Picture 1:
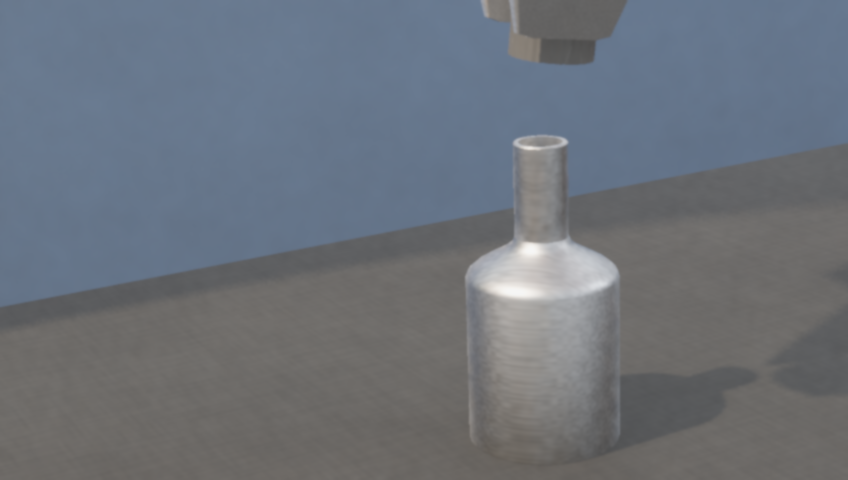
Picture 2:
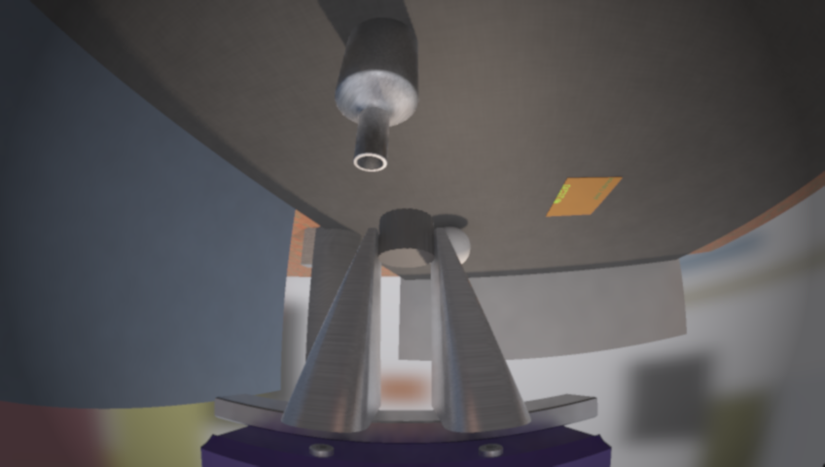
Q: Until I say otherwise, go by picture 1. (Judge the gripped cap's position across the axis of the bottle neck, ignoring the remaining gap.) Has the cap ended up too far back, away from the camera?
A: No
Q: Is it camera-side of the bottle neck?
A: Yes.
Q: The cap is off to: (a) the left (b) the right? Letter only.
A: b
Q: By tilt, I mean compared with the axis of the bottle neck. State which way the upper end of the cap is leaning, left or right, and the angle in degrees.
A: Right, 6 degrees
